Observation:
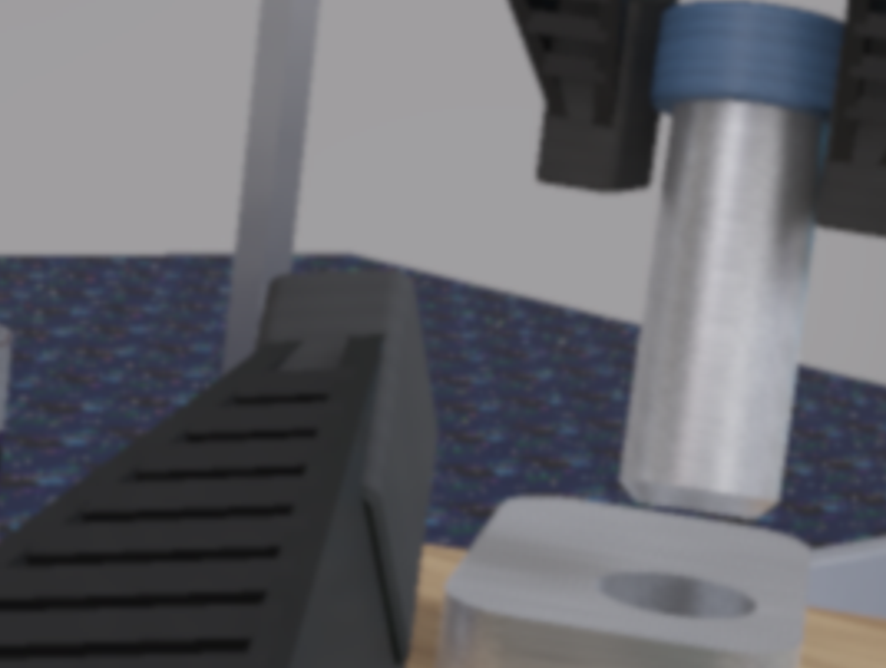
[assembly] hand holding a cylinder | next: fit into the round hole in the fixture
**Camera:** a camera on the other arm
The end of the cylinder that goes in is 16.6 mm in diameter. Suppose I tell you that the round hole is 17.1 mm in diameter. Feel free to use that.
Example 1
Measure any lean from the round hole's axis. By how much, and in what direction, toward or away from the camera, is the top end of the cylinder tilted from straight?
13.1° away from the camera
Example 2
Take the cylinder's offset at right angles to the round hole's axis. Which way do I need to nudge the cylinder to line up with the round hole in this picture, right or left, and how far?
Left, 0.8 mm
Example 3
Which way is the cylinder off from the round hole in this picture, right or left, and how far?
Right, 0.8 mm
